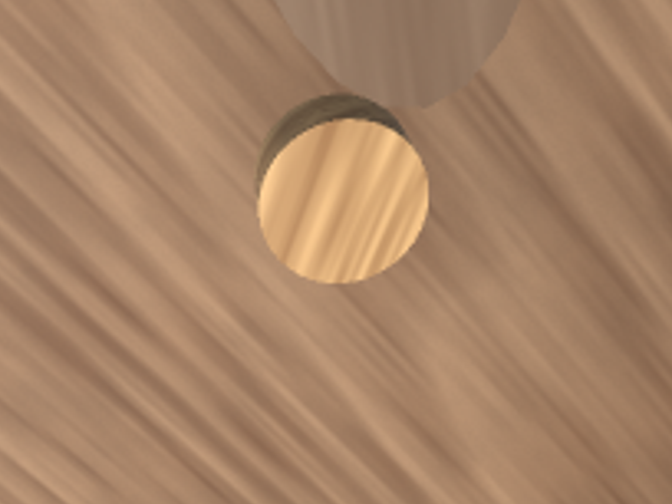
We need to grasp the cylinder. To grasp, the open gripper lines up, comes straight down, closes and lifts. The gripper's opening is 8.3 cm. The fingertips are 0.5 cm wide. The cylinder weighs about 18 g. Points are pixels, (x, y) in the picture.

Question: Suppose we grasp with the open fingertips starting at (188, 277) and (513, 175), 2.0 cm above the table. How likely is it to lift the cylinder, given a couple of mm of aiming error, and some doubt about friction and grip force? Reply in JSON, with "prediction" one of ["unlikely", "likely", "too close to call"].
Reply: {"prediction": "too close to call"}
